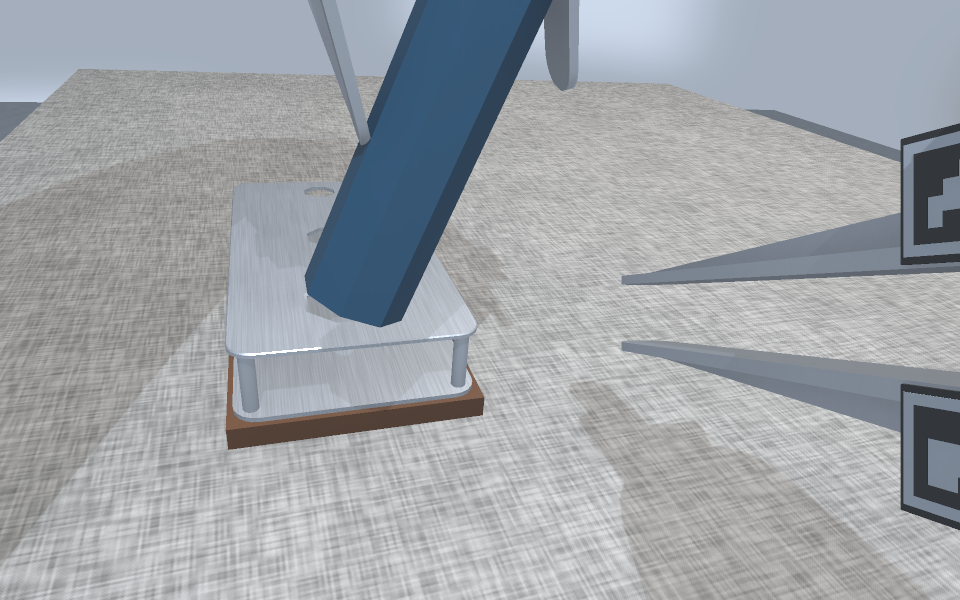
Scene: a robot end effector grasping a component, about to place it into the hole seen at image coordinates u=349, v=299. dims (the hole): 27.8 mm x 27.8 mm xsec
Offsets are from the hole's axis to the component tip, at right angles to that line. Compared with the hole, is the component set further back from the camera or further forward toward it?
Further forward
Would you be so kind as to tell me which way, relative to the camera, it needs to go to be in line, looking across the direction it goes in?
Away from the camera
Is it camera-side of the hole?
Yes.
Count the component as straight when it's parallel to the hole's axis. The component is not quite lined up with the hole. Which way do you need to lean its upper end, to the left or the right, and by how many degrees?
To the left, 22.1°
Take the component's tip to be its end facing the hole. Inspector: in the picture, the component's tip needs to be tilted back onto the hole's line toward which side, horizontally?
Right
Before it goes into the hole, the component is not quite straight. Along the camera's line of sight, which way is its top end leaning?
Away from the camera
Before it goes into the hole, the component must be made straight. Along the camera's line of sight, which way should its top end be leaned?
Toward the camera
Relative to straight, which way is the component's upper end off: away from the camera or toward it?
Its upper end is off away from the camera.
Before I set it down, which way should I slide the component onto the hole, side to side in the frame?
Left
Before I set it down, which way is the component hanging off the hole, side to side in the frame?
Right
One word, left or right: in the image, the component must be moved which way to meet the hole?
left
